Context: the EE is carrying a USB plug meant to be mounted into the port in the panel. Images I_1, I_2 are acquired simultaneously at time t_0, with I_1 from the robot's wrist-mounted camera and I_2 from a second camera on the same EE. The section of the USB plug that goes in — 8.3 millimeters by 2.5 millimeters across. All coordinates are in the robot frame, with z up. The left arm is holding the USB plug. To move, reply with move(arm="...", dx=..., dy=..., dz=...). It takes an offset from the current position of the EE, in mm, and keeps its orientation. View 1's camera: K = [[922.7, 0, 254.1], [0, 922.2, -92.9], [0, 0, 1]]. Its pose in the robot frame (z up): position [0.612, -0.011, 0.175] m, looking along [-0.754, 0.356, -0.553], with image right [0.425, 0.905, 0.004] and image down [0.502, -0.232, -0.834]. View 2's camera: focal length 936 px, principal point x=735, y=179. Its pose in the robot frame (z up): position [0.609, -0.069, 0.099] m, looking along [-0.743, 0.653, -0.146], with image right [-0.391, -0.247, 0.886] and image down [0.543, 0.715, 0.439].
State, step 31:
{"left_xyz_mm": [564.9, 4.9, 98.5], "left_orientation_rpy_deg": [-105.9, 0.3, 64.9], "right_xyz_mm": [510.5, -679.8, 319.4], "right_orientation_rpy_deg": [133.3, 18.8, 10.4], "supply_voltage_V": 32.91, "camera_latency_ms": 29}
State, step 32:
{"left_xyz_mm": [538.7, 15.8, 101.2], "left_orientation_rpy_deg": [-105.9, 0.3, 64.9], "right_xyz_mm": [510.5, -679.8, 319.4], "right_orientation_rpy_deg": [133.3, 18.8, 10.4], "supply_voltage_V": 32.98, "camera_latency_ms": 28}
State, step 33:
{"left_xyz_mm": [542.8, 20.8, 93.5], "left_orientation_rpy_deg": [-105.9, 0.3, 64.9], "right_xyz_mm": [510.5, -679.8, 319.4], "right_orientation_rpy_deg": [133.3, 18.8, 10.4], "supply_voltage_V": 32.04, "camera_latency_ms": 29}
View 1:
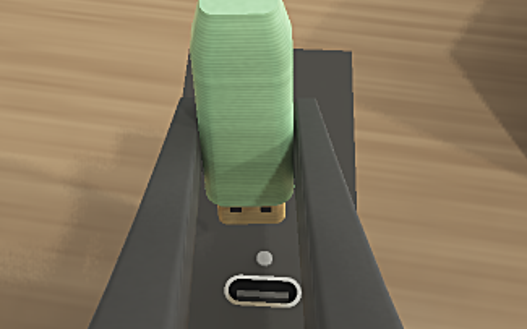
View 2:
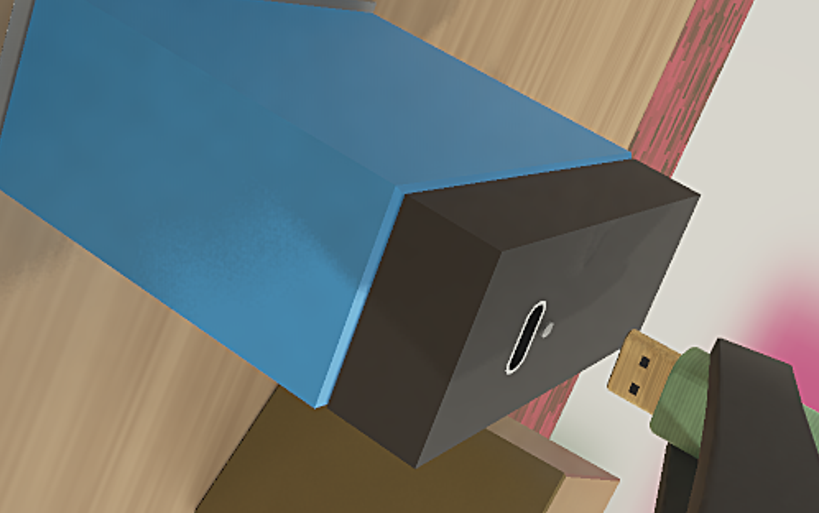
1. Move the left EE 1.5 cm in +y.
move(arm="left", dx=0.0, dy=15.0, dz=0.0)
